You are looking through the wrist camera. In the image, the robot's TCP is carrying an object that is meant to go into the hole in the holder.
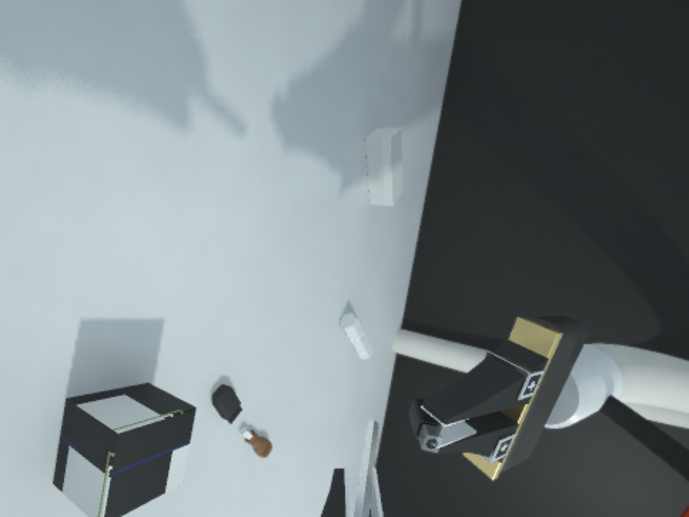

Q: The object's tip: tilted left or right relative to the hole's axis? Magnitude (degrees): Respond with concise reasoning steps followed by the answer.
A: Tip at (373, 424)
30 mm back along its center line: (366, 474)
If it were straight, that would be at (377, 477)
The difference has a component of 10.2 px left
At about 2.74 px/mm, that's 10.2 / 2.74 = 3.7 mm
Its tail end leans asin(3.7 / 30) = 7° that way, so its tip points right
So: right, 7°
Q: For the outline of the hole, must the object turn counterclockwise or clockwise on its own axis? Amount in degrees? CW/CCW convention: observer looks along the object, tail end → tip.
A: Unclear from this view: somewhere between 23° clockwise and 11° counterclockwise. A closer look or another angle would help.
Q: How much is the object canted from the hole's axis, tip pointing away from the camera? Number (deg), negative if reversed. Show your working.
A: Tip at (373, 424)
30 mm back along its center line: (366, 474)
If it were straight, that would be at (377, 477)
The difference has a component of 3.6 px towards the camera
At about 2.24 px/mm, that's 3.6 / 2.24 = 1.6 mm
Its tail end leans asin(1.6 / 30) = 3° that way, so its tip points away from the camera
So: 3
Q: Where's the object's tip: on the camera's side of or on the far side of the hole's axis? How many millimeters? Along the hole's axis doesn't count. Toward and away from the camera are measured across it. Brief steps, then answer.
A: Tip at (373, 424), hole at (432, 443)
Gap along the axis ≈ 0.6 mm
Pushed straight in, it lands at (373, 423)
Its miss has a component of 28.7 px towards the camera
Scale that way ≈ 1.86 px/mm
Offset = 28.7 / 1.86 = 15.4 mm
So: camera's side, 15.4 mm
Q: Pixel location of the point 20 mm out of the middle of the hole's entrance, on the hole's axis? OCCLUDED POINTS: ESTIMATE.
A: (443, 479)
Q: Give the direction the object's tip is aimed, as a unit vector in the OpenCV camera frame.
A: [0.21, -0.27, 0.94]
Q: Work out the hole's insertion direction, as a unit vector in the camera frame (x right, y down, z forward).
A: [0.08, -0.30, 0.95]
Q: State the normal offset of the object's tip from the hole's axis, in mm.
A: 28.6 mm
